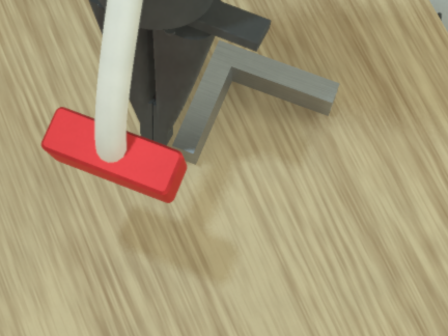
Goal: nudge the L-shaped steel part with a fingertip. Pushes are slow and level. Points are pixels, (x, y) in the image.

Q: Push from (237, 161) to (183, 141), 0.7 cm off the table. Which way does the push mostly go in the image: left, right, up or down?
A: left

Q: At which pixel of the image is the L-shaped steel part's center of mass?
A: (243, 93)

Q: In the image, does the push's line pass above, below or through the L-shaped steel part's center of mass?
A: Below it

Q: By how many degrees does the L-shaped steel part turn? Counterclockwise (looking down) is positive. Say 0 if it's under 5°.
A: -23
